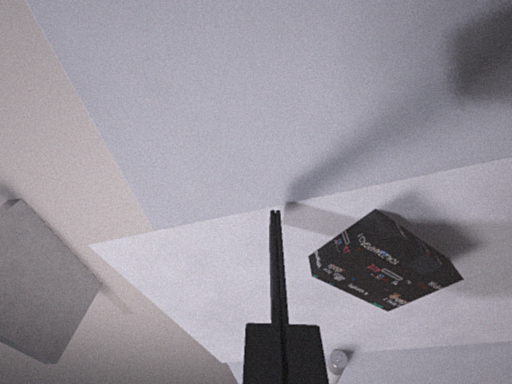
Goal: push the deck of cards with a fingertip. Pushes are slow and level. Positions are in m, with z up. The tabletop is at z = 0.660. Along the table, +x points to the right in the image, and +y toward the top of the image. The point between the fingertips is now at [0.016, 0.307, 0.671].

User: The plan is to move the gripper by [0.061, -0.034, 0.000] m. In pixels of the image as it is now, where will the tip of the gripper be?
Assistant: [357, 256]

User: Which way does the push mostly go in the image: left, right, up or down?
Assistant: right

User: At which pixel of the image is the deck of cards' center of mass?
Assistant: [382, 267]

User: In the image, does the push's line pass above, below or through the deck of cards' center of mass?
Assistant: Through it

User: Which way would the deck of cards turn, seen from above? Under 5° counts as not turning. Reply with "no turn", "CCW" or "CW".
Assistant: no turn

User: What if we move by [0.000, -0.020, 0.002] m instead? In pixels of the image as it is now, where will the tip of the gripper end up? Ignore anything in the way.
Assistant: [273, 244]

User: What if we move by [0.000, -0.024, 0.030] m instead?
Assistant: [274, 287]
